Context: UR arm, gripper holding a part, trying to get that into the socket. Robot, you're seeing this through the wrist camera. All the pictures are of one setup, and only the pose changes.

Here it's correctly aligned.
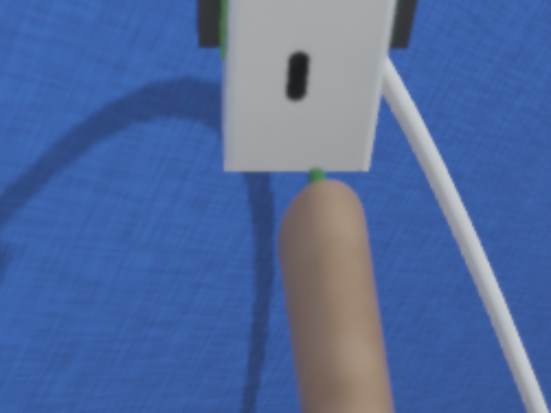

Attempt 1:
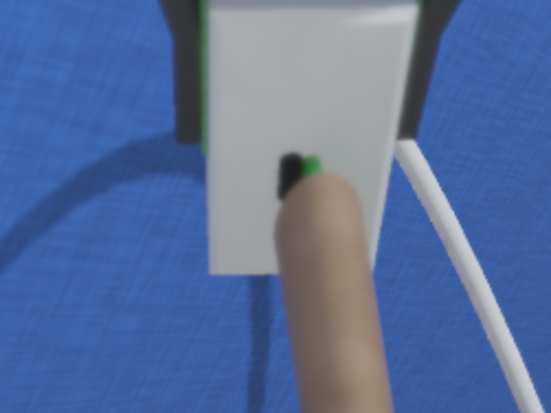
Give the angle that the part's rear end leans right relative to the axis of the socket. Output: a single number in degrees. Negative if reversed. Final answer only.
0

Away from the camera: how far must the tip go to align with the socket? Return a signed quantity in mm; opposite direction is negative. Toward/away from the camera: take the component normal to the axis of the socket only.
1

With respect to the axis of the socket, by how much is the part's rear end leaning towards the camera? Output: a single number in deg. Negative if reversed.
-2
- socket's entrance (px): (290, 178)

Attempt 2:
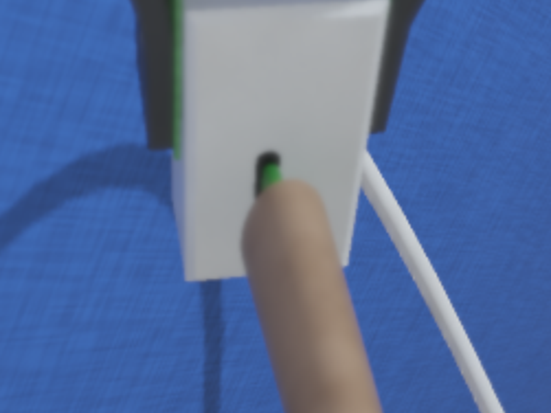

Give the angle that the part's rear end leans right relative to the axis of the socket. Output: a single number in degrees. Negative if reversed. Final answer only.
0

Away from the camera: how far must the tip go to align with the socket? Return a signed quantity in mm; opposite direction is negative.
0

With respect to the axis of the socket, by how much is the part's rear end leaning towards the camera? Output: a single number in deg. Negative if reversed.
0
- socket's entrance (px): (266, 177)

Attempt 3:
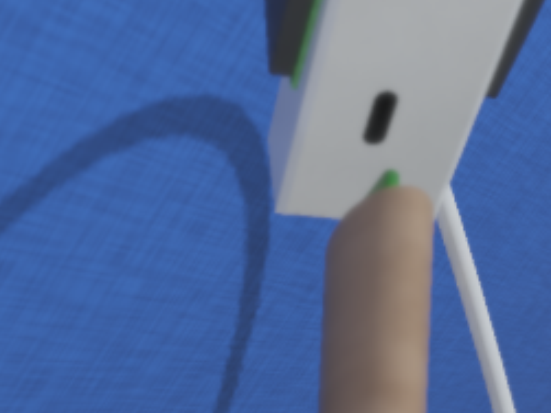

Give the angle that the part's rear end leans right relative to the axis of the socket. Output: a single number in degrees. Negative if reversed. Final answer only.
-10

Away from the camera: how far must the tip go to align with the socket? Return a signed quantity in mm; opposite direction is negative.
-4
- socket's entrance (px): (380, 118)

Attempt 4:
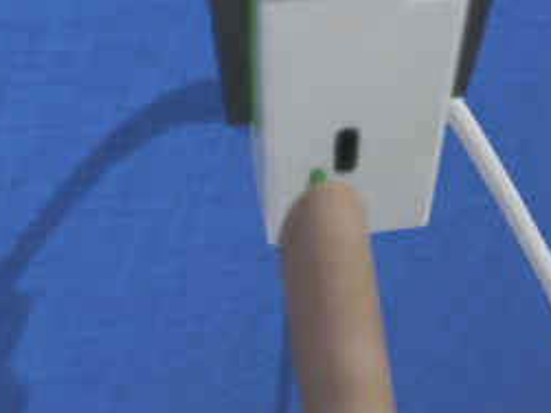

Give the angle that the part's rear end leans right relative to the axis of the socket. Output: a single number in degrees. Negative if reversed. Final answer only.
-3

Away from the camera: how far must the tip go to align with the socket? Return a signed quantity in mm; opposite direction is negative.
-2

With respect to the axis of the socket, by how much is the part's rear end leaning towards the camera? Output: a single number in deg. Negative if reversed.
9
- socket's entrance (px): (346, 151)

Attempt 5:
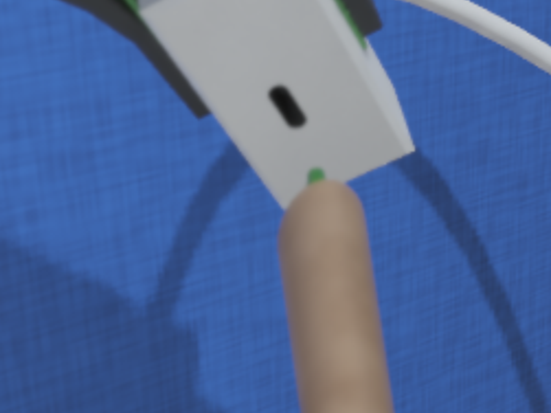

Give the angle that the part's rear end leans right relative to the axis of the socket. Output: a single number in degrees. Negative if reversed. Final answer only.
-3

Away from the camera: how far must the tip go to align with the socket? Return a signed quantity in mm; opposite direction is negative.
4
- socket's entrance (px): (287, 107)

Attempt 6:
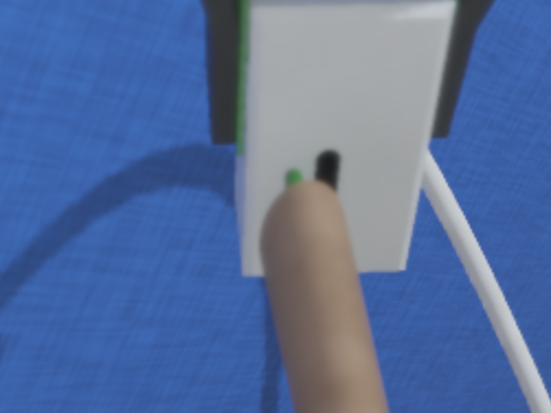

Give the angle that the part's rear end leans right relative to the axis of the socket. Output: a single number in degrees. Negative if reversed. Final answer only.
2
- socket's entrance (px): (326, 176)

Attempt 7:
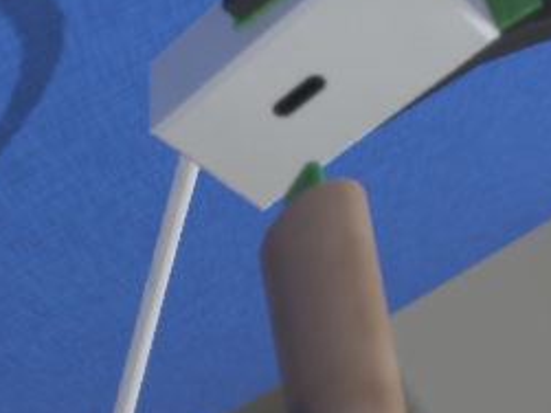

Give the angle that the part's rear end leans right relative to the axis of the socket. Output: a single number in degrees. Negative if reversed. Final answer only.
1

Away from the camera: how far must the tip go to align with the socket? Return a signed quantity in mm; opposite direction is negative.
-1

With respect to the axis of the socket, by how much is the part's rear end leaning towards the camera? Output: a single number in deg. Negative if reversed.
-2
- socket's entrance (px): (298, 96)
